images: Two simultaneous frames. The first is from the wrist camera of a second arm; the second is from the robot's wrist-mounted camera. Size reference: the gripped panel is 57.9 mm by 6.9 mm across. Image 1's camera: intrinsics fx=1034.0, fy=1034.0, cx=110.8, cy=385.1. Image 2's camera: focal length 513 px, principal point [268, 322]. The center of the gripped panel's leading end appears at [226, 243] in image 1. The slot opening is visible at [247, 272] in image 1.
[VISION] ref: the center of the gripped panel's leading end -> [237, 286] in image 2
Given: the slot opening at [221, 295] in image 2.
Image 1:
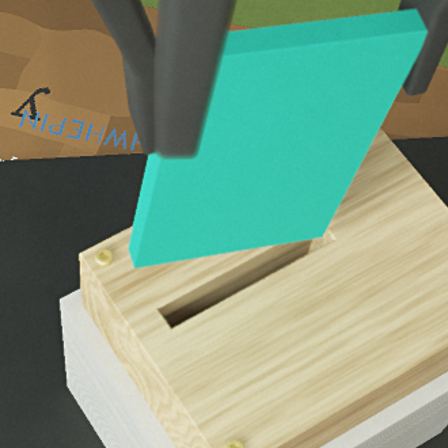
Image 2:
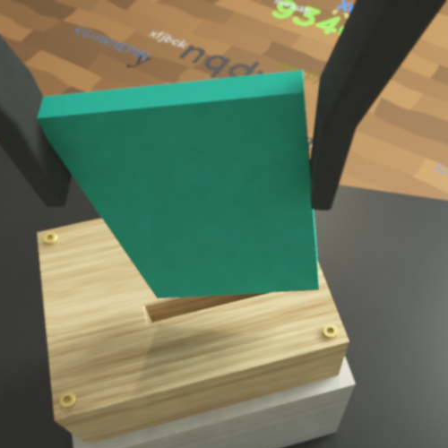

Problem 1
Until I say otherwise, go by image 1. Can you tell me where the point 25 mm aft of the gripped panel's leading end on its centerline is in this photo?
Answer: [245, 191]
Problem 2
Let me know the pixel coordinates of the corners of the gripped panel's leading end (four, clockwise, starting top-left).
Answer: [127, 249], [314, 218], [322, 237], [134, 269]
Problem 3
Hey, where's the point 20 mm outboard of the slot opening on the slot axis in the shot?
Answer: [256, 238]
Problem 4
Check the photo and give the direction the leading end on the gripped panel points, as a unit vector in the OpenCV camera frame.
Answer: [-0.11, 0.43, 0.90]
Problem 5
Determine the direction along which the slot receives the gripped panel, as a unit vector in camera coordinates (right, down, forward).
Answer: [-0.01, 0.38, 0.92]
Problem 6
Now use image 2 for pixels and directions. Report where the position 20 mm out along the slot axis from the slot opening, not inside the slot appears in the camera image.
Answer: [216, 266]
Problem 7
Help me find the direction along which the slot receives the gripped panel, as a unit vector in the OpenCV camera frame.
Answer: [0.01, 0.45, 0.89]
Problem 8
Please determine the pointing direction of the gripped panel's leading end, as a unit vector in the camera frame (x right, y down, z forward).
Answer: [0.13, 0.43, 0.90]
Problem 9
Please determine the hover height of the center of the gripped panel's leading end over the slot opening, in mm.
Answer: 13.7 mm
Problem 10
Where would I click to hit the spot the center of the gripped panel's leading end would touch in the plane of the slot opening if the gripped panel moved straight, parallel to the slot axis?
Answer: [239, 304]
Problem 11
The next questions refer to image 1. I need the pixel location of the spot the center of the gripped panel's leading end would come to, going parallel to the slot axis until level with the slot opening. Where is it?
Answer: [221, 266]
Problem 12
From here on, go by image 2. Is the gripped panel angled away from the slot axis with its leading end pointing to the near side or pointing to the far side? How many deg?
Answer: 0 degrees
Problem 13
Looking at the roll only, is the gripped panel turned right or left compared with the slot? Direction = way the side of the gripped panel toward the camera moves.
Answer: Left
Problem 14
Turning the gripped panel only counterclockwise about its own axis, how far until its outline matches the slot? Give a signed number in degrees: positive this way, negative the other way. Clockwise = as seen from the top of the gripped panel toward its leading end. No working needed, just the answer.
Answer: +16
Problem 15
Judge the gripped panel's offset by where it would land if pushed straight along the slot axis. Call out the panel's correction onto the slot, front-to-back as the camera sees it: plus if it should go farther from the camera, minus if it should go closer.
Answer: +5.3 mm
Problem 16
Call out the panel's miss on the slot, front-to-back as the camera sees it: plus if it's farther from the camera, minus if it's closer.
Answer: -5.3 mm
